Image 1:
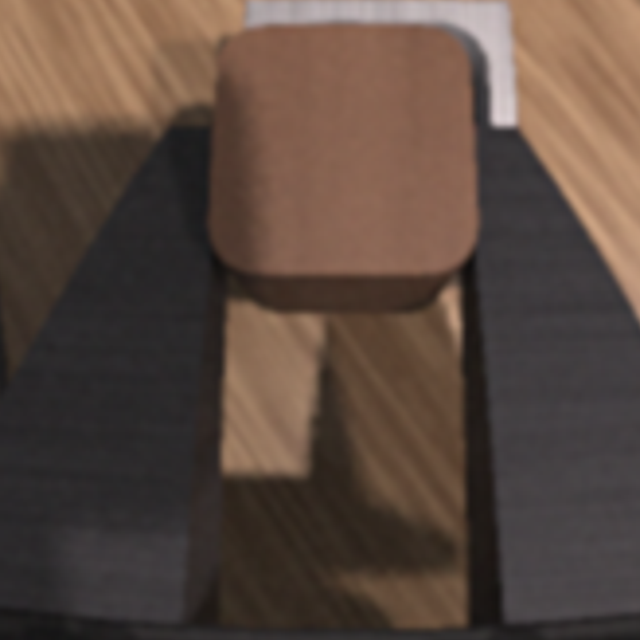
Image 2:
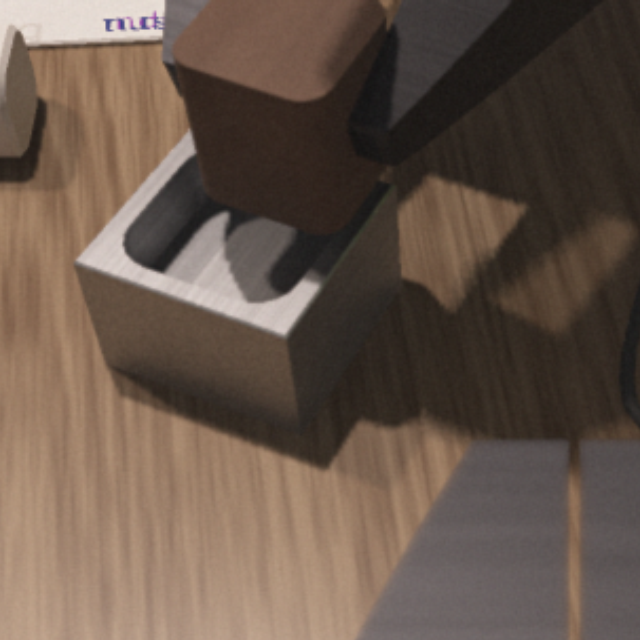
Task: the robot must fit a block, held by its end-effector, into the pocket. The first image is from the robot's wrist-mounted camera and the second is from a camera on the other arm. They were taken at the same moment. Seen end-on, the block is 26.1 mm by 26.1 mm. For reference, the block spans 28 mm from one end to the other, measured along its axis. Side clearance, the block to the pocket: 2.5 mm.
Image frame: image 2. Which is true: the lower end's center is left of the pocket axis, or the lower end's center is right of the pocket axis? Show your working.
Lower end at [301, 166], pocket at [239, 221]
Gap along the axis ≈ 3.5 mm
Pushed straight in, it lands at [303, 182]
Its miss has a component of 70.0 px right
Scale that way ≈ 6.09 px/mm
Offset = 70.0 / 6.09 = 11.5 mm
=> Right

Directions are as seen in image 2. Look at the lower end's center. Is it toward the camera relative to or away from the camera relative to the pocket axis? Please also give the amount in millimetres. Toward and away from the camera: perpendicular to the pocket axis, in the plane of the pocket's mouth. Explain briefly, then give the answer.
Image 2: lower end at [301, 166], pocket at [239, 221]
Image 1: lower end at [343, 212], pocket at [380, 125]
Let g be the gap along the axis, d the offset away from image 2's camera, and s the offset to the right in image 2
s ≈ 11.5 mm
In image 2 it looks 7.6 mm out along the axis: 0.73 g + 0.68 d - 0.02 s = 7.6
In image 1 it looks -11.7 mm out along the axis: 0.31 g - 0.7 d - 0.64 s = -11.7
Solving: g = 3.5 mm, d = 7.8 mm
=> Away, 7.8 mm

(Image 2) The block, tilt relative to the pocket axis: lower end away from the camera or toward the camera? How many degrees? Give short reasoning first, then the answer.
Lower end at [301, 166]
20 mm back along its center line: [286, 71]
If it were straight, that would be at [288, 68]
The difference has a component of 2.4 px toward the camera
At about 4.14 px/mm, that's 2.4 / 4.14 = 0.6 mm
Its top leans asin(0.6 / 20) = 2° that way, so its lower end points away from the camera
=> Away, 2°

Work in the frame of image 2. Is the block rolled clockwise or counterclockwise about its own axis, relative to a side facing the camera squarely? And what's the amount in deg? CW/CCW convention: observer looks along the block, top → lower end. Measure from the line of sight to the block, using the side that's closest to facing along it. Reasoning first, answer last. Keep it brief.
Across its lower end, its midline runs from [232, 143] to [371, 189]
Square to the camera, that would run from [222, 175] to [379, 157]
So it's rolled about 34° clockwise
=> Clockwise, 34°
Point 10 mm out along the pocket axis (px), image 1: [383, 100]
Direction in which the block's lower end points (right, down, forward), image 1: [0.00, 0.30, 0.95]
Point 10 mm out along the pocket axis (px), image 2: [230, 175]
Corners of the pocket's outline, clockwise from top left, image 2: [204, 137], [366, 191], [276, 314], [104, 254]
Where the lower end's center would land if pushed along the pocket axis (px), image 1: [343, 218]

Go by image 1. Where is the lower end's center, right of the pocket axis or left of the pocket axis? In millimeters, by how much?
Left, 3.9 mm

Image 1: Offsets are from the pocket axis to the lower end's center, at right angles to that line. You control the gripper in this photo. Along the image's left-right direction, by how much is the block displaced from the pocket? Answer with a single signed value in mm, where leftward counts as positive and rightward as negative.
+3.9 mm
